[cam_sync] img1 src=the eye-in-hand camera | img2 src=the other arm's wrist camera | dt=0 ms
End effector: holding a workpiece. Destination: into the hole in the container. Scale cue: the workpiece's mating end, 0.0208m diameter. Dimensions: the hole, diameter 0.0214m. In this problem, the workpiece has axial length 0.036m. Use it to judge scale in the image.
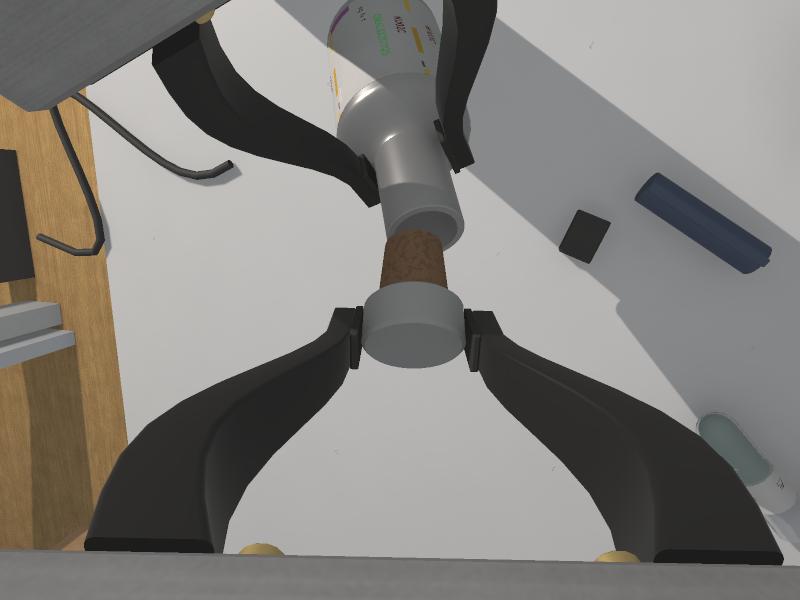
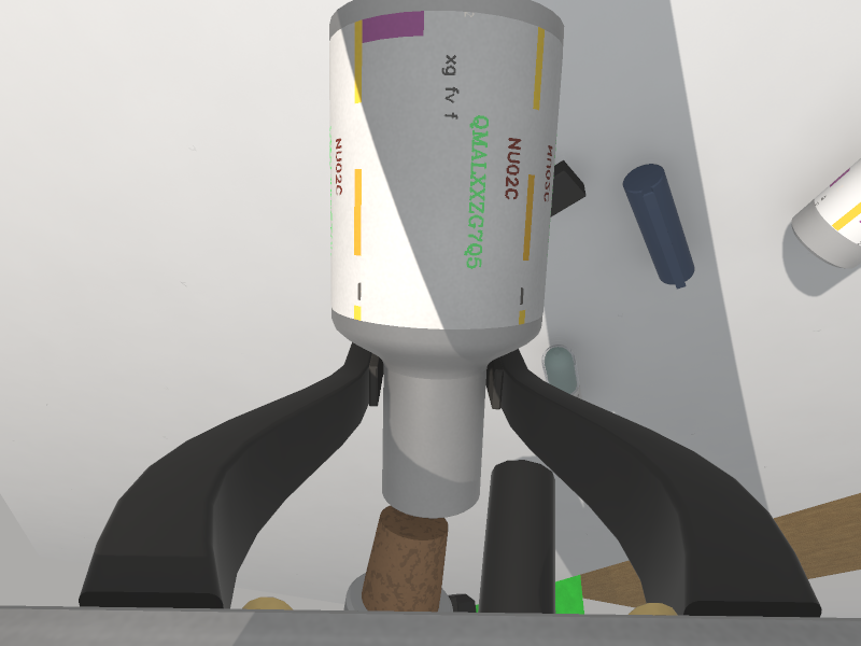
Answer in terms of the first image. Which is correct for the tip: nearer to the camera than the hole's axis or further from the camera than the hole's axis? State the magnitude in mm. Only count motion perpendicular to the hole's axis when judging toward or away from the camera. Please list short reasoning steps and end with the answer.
The first image: tip at [413, 248], hole at [426, 233]
The second image: tip at [414, 520], hole at [430, 490]
Let g be the gap along the axis, d the offset away from the first image's camera, and s the offset to the right in the first image
s ≈ -5.0 mm
In the first image it looks 3.7 mm out along the axis: 0.77 g + 0.63 d + 0.01 s = 3.7
In the second image it looks 7.6 mm out along the axis: 0.86 g - 0.48 d - 0.14 s = 7.6
Solving: g = 6.7 mm, d = -2.3 mm
=> nearer, 2.3 mm
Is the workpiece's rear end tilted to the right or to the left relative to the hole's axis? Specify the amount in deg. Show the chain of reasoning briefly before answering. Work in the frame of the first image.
Tip at [413, 248]
30 mm back along its center line: [413, 329]
If it were straight, that would be at [430, 329]
The difference has a component of 16.2 px to the left
At about 3.49 px/mm, that's 16.2 / 3.49 = 4.6 mm
Its rear end leans asin(4.6 / 30) = 9° that way, so its tip points to the right
=> left, 9°
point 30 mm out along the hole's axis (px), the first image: [443, 310]
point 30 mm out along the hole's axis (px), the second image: [427, 588]
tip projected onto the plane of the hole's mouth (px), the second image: [414, 497]
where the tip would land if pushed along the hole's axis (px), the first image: [410, 232]
